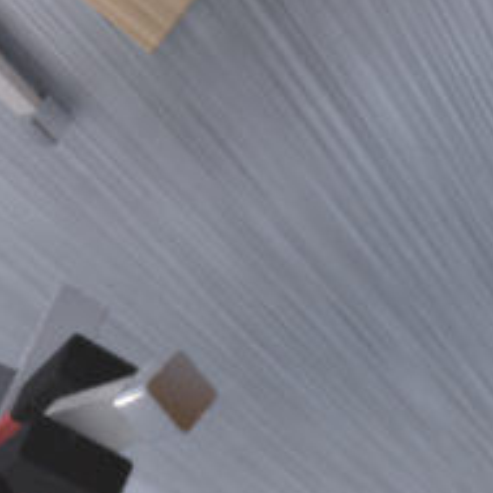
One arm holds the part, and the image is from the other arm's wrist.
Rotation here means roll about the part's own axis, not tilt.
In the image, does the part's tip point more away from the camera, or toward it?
Toward
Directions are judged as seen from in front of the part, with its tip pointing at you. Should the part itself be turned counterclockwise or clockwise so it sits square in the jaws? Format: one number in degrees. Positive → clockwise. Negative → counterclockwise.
-18
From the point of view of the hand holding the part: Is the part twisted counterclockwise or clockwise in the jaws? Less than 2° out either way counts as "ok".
Counterclockwise
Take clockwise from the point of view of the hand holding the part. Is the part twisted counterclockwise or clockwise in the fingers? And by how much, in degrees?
Counterclockwise, 18°
